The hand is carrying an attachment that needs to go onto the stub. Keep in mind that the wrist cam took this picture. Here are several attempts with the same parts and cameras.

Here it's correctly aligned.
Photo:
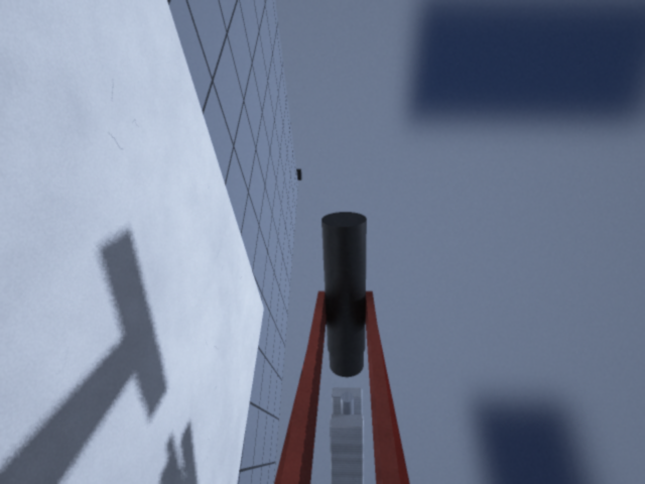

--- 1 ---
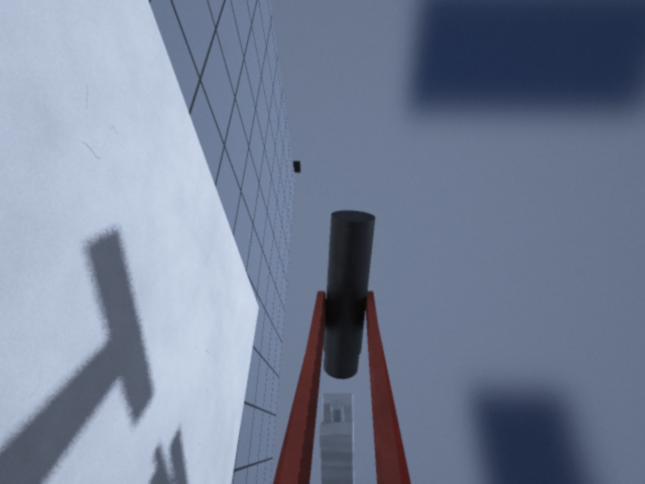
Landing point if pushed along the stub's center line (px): (341, 402)
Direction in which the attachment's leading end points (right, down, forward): [-0.06, 0.94, 0.35]

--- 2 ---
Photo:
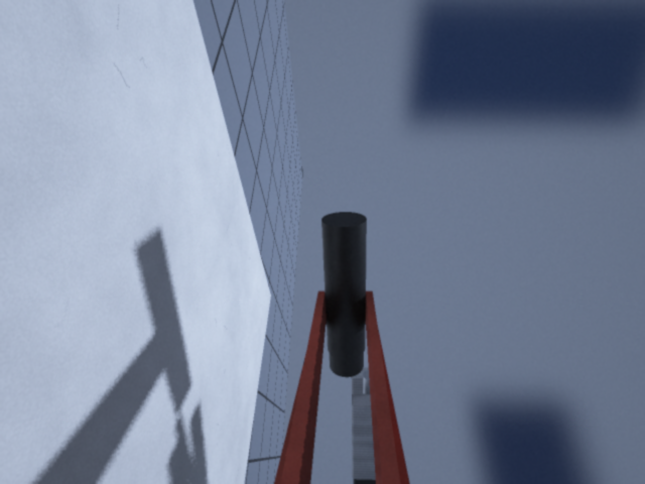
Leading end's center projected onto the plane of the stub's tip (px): (346, 367)
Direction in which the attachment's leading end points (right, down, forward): [0.03, 0.91, 0.41]

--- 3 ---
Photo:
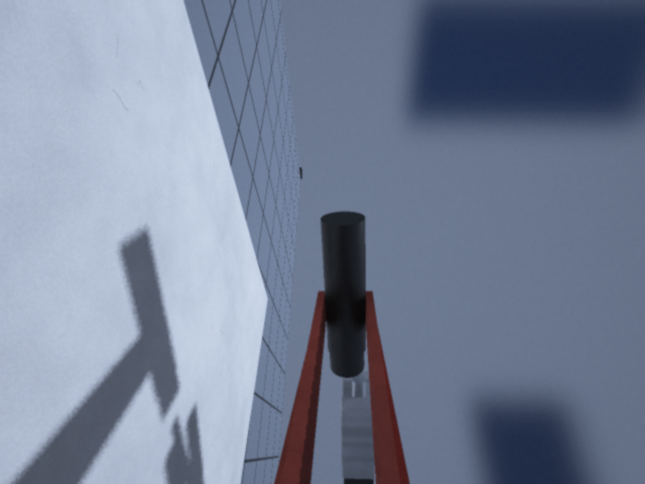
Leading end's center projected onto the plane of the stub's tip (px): (347, 378)
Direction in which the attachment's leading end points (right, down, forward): [0.04, 0.92, 0.39]

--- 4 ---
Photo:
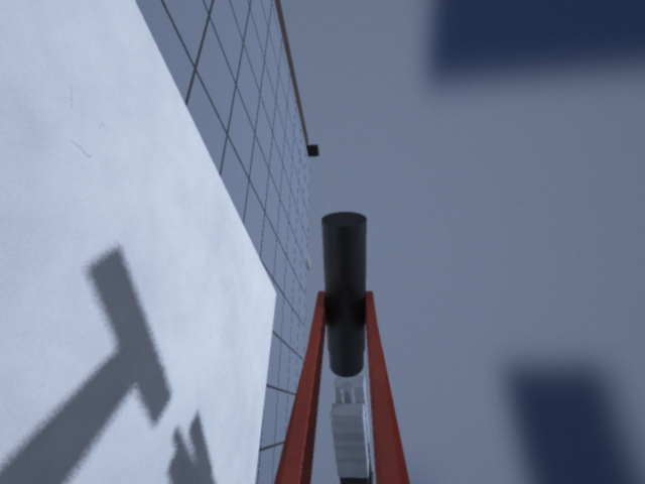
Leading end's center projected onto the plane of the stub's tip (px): (349, 387)
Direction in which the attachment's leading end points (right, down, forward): [0.03, 0.91, 0.41]
